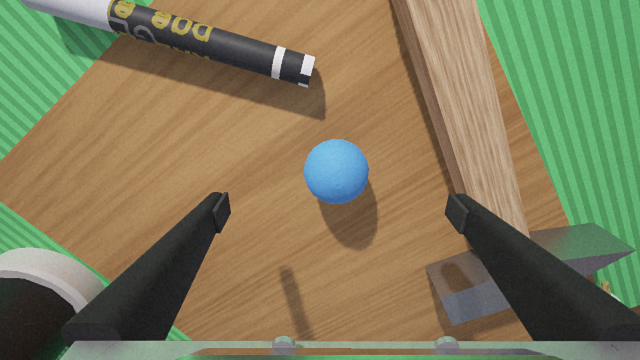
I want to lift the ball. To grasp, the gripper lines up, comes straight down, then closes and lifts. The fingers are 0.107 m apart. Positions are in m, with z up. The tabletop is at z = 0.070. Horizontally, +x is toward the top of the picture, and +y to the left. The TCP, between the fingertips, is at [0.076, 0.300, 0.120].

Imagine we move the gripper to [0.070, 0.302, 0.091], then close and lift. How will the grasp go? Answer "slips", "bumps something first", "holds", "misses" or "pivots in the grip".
holds

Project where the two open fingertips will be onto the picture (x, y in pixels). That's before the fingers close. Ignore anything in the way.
[242, 185] and [422, 186]

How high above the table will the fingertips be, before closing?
0.021 m
